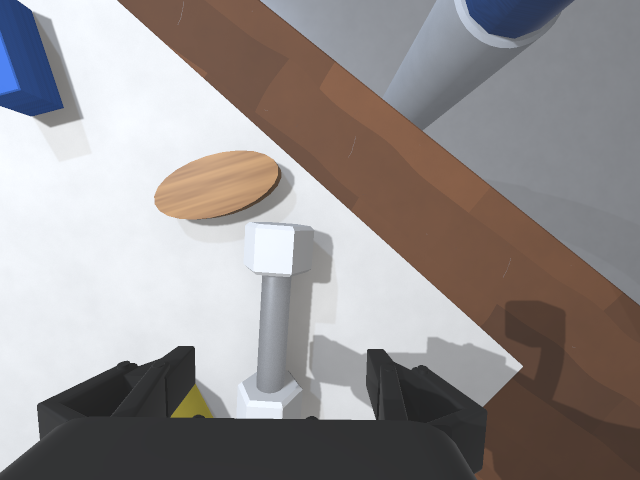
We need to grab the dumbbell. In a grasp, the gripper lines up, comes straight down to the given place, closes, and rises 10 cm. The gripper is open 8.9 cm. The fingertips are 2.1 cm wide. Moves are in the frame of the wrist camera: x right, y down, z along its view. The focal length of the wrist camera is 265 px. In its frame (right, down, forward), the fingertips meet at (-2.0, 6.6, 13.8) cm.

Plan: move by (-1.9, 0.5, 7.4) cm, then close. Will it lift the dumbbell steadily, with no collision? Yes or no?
No

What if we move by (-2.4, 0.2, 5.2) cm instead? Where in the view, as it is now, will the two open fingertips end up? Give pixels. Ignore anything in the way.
(196, 332) and (320, 334)

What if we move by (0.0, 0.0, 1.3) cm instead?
(205, 354) and (362, 357)
